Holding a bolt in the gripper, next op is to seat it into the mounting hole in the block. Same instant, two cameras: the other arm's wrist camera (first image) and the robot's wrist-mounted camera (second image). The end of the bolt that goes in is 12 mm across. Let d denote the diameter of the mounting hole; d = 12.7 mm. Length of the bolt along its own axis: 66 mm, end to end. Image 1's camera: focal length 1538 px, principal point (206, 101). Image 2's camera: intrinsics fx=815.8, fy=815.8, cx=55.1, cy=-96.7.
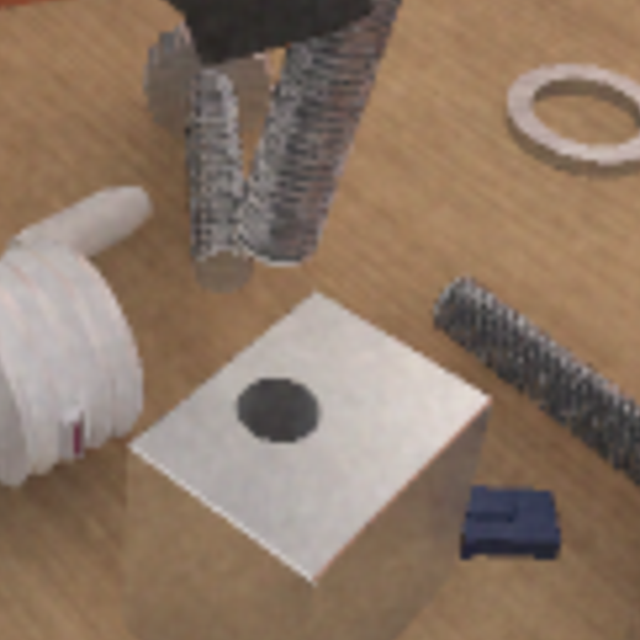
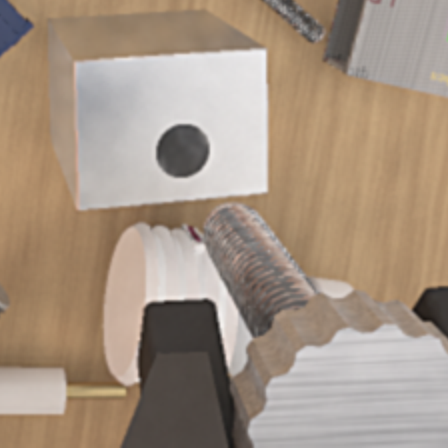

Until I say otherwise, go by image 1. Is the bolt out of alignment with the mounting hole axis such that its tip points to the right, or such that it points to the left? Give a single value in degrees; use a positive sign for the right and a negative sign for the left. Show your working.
Tip at (273, 240)
30 mm back along its center line: (331, 61)
If it were straight, that would be at (292, 59)
The difference has a component of 39.3 px to the right
At about 7.98 px/mm, that's 39.3 / 7.98 = 4.9 mm
Its tail end leans asin(4.9 / 30) = 9° that way, so its tip points to the left
=> -9
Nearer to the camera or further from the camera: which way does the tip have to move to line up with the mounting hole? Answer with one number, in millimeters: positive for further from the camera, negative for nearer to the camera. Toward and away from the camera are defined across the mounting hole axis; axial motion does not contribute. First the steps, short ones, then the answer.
Image 1: tip at (273, 240), mounting hole at (278, 409)
Image 2: tip at (233, 233), mounting hole at (183, 151)
Let g be the gap along the axis, d the offset away from image 1's camera, and s the offset to the right in image 1
s ≈ -3.3 mm
In image 1 it looks 22.3 mm out along the axis: 0.68 g + 0.74 d + 0.01 s = 22.3
In image 2 it looks -2.1 mm across the axis (right is positive): -1.0 d + 0.03 s = -2.1
Solving: g = 30.7 mm, d = 2.0 mm
=> -2.0
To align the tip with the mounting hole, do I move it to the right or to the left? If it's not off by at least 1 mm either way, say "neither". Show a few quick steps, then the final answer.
Tip at (273, 240), mounting hole at (278, 409)
Gap along the axis ≈ 30.8 mm
Pushed straight in, it lands at (257, 396)
Its miss has a component of 22.1 px to the left
Scale that way ≈ 6.76 px/mm
Offset = 22.1 / 6.76 = 3.3 mm
=> Right
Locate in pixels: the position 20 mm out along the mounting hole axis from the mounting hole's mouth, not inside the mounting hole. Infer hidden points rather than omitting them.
(289, 310)
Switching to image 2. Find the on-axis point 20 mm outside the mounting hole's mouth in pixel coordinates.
(212, 188)
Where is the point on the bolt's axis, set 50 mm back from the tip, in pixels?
(327, 380)
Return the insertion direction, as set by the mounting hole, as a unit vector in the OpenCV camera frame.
[-0.14, -0.08, 0.99]
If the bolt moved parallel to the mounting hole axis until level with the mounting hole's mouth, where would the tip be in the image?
(183, 167)
